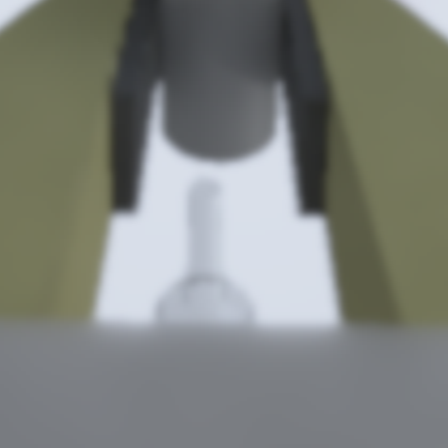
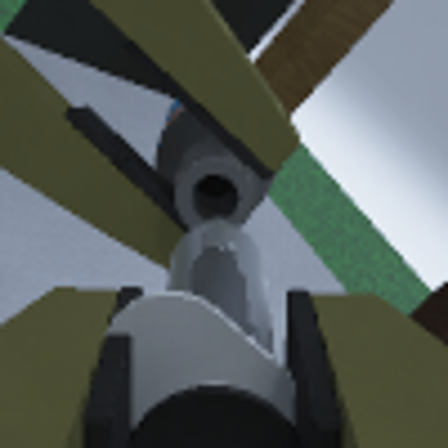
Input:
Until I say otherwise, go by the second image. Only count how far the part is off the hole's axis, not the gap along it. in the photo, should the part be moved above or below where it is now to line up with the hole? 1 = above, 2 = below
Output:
1

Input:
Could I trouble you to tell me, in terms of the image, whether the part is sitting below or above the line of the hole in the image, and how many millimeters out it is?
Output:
Below, 2.7 mm
